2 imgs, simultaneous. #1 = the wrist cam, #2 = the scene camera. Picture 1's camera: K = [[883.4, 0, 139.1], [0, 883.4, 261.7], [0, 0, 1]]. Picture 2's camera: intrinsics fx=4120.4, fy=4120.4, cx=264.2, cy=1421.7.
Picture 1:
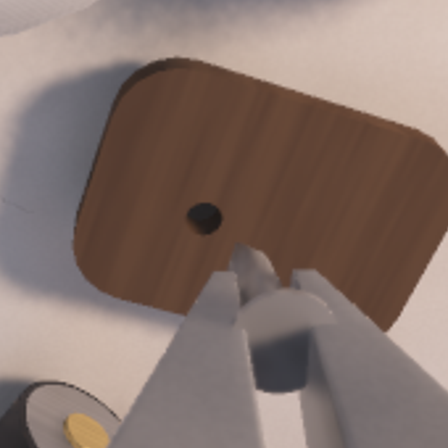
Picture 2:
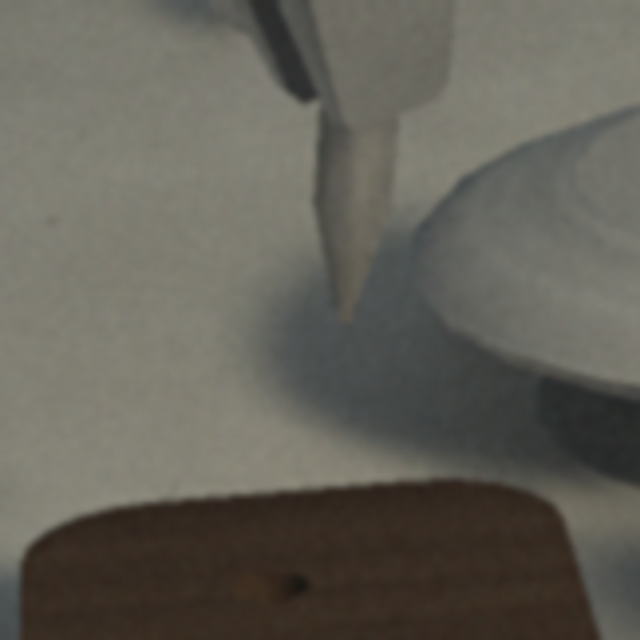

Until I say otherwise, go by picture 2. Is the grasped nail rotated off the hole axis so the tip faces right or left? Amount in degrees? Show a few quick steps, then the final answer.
Tip at (343, 322)
10 mm back along its center line: (354, 171)
If it were straight, that would be at (334, 172)
The difference has a component of 20.0 px right
At about 15.34 px/mm, that's 20.0 / 15.34 = 1.3 mm
Its tail end leans asin(1.3 / 10) = 7° that way, so its tip points left
Answer: Left, 7°
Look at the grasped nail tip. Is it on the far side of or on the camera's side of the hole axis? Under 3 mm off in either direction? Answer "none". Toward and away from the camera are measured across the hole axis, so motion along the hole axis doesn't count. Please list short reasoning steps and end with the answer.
Picture 2: tip at (343, 322), hole at (269, 586)
Picture 1: tip at (237, 245), hole at (203, 219)
Let g be the gap along the axis, d the offset away from picture 2's camera, and s the offset to the right in picture 2
s ≈ 6.1 mm
In picture 2 it looks 16.9 mm out along the axis: 0.93 g + 0.38 d = 16.9
In picture 1 it looks 3.6 mm across the axis (right is positive): -0.84 d + 0.54 s = 3.6
Solving: g = 18.3 mm, d = -0.4 mm
Answer: none
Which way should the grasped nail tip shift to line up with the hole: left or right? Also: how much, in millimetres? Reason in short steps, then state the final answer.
Tip at (343, 322), hole at (269, 586)
Gap along the axis ≈ 18.4 mm
Pushed straight in, it lands at (358, 582)
Its miss has a component of 88.9 px right
Scale that way ≈ 14.48 px/mm
Offset = 88.9 / 14.48 = 6.1 mm
Answer: Left, 6.1 mm
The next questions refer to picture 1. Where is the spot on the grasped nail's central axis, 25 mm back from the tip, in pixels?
(279, 334)
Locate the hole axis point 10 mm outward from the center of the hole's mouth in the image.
(210, 251)
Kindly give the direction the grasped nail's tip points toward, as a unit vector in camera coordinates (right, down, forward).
[-0.07, -0.39, 0.92]
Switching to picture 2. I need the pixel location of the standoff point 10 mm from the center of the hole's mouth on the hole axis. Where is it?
(260, 447)
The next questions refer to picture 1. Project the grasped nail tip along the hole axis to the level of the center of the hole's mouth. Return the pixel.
(221, 184)
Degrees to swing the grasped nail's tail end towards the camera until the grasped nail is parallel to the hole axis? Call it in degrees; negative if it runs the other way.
-6
